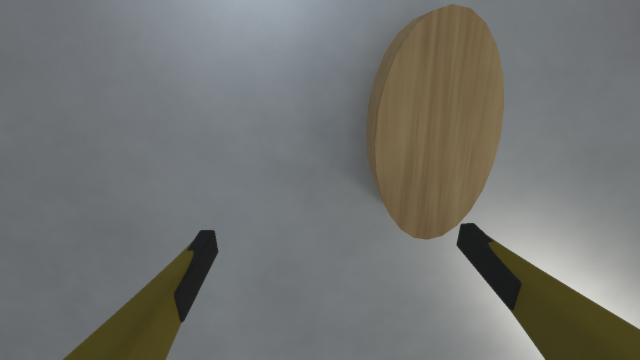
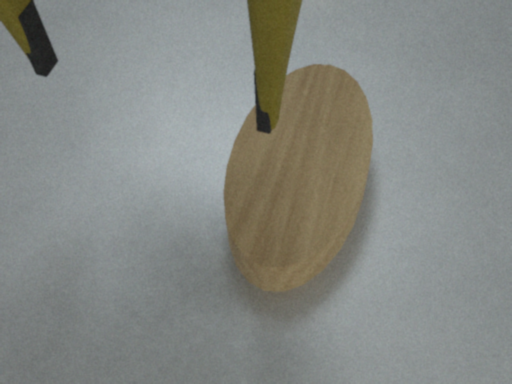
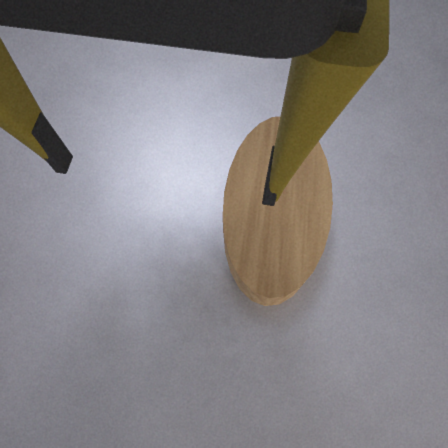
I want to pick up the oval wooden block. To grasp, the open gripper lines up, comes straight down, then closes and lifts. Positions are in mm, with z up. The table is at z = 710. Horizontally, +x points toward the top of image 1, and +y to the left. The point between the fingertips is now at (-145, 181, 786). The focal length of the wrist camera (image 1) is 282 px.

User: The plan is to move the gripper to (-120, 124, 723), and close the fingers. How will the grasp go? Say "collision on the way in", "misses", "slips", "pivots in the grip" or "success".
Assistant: success
